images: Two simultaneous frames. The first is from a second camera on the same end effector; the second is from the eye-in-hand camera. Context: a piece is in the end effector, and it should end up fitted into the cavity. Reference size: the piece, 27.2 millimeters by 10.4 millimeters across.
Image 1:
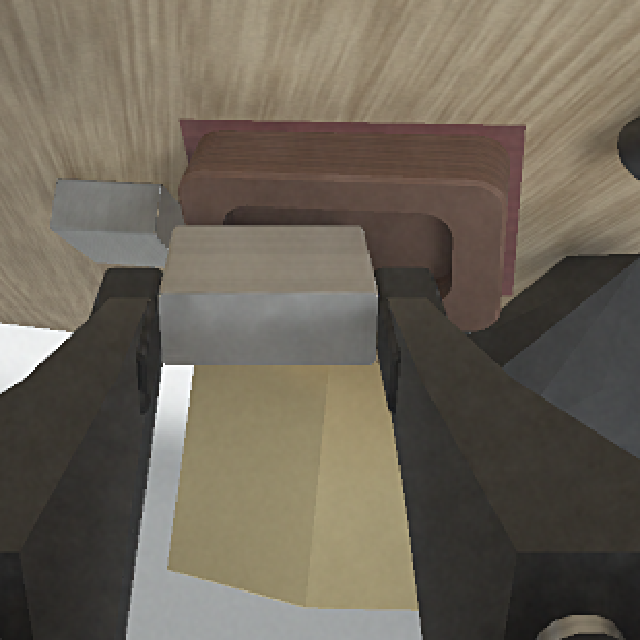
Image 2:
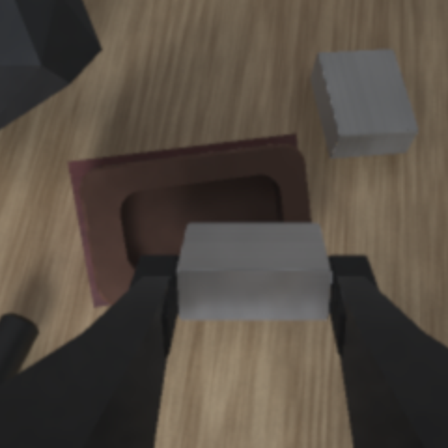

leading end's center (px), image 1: (268, 259)
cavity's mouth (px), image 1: (336, 256)
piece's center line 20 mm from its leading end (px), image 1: (268, 325)
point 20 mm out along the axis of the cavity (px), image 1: (311, 350)
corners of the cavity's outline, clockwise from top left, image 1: (218, 204), (453, 214), (451, 306), (235, 292)
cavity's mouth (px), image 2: (205, 224)
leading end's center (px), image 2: (253, 246)
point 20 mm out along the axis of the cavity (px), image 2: (221, 235)
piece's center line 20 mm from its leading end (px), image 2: (253, 292)
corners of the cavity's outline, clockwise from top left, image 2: (116, 193), (278, 172), (287, 253), (130, 278)
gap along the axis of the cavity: 7 mm
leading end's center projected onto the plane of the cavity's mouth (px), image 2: (246, 241)
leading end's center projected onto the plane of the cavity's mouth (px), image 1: (278, 228)

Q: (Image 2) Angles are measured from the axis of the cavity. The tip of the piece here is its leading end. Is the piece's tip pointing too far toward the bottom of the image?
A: No

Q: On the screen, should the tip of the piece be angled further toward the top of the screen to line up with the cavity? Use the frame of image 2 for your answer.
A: No

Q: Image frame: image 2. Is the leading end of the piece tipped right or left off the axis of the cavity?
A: right

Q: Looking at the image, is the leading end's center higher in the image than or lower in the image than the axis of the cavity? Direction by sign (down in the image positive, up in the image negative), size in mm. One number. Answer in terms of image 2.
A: 4

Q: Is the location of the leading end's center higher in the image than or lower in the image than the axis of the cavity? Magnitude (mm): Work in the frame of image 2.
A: lower, 4 mm

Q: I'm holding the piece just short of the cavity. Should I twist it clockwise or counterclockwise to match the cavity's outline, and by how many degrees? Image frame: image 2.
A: Counterclockwise, 5.2 degrees.

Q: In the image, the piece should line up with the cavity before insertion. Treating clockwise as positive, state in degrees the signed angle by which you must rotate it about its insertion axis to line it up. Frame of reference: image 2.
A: -5.2°
